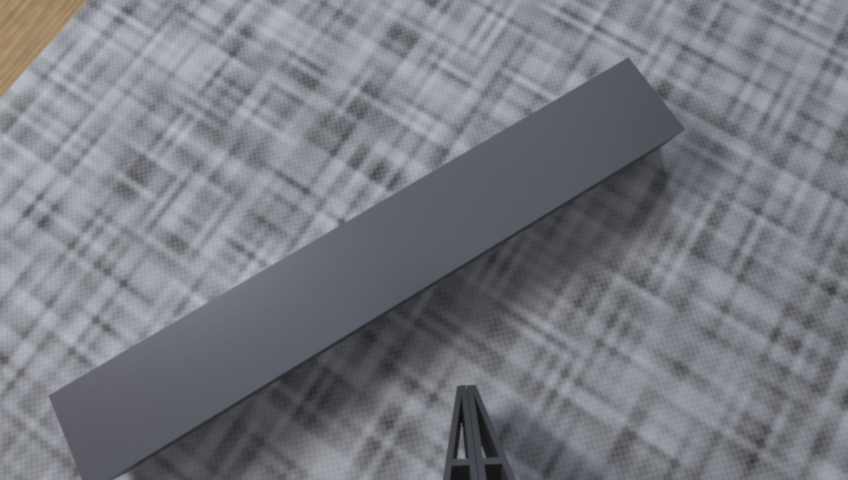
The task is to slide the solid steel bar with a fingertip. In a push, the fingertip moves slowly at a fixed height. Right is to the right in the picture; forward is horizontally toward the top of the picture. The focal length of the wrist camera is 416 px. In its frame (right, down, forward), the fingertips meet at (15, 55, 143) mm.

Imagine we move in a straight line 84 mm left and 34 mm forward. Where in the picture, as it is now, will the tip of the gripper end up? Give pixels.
(233, 300)

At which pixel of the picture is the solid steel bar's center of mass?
(383, 259)

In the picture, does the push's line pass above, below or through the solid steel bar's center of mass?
Below it

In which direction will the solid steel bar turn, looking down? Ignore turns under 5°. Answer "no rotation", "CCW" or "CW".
CW
